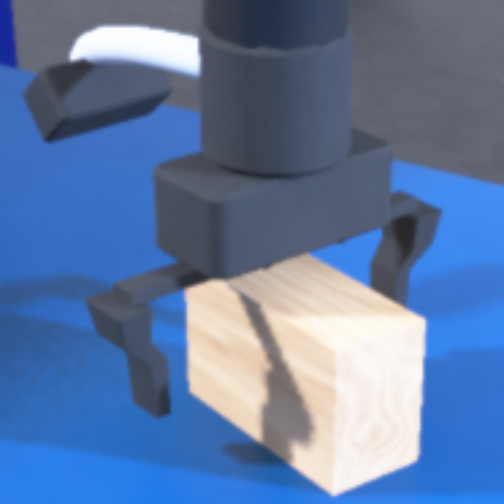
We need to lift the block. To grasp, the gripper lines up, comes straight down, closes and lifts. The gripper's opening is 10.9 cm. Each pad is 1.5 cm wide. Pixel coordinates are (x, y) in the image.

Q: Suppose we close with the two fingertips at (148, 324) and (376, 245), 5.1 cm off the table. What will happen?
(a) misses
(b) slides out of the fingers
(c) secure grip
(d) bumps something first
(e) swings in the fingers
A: c
